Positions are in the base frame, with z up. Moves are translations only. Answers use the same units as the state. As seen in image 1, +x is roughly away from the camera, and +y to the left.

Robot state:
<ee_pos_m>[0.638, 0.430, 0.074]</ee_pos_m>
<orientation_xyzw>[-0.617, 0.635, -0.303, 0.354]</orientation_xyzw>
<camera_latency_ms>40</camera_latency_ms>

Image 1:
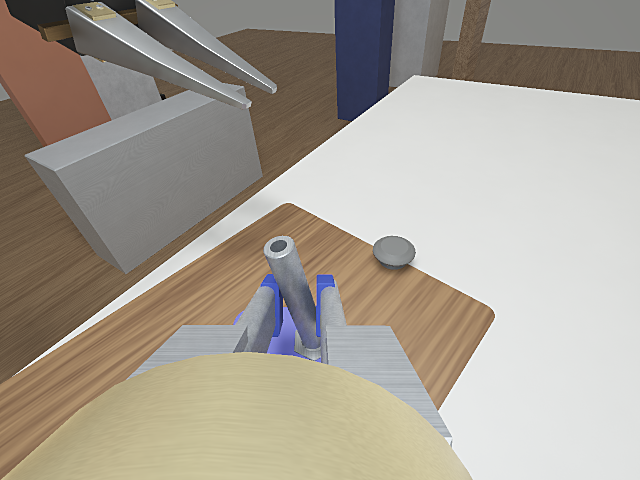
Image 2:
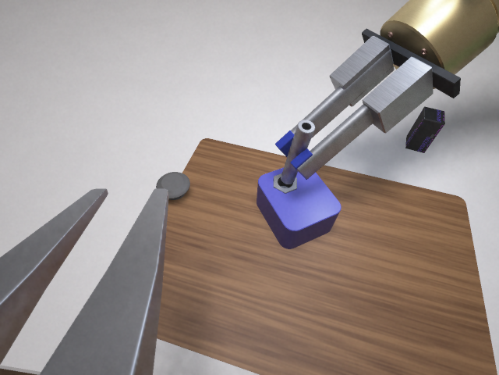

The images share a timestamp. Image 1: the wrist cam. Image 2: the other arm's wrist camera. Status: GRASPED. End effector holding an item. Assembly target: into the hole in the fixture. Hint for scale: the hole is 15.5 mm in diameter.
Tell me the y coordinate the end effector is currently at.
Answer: 0.430 m

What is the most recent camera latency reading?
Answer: 40 ms

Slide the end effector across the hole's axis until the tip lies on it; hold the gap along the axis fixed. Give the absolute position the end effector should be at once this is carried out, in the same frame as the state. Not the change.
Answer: [0.640, 0.430, 0.074]
